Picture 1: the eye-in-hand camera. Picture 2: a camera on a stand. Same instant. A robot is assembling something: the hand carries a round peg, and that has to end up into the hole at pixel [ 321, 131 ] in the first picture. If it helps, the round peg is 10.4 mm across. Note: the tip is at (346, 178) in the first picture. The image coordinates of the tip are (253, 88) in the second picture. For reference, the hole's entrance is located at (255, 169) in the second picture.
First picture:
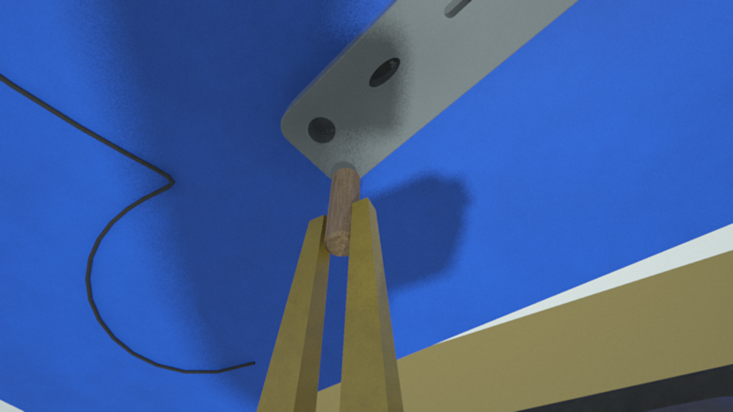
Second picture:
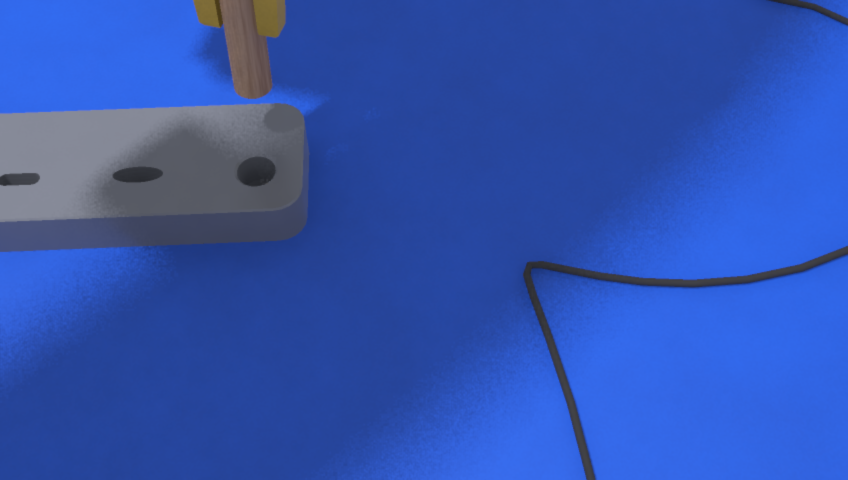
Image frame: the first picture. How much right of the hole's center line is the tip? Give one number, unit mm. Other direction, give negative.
12.9
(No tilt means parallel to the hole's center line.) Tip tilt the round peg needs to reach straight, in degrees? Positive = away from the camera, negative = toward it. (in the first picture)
+3.5°
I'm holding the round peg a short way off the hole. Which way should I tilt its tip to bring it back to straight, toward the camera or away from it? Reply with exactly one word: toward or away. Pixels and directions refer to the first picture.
away
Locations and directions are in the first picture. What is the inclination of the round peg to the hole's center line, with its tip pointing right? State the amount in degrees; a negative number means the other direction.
-2.3
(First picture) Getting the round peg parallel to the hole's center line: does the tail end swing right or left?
Left
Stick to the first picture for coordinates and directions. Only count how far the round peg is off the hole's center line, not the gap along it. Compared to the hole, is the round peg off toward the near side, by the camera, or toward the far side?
Toward the far side, 9.3 mm.
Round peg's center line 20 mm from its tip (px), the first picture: (343, 211)
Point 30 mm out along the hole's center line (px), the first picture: (310, 167)
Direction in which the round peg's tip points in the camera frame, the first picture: [0.00, -0.60, 0.80]
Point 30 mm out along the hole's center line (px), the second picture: (238, 93)
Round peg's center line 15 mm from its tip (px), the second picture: (247, 45)
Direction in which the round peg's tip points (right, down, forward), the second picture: [-0.02, 0.64, 0.77]
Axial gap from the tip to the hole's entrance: 15.5 mm
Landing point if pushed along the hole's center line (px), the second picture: (261, 127)
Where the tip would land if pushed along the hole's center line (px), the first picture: (348, 159)
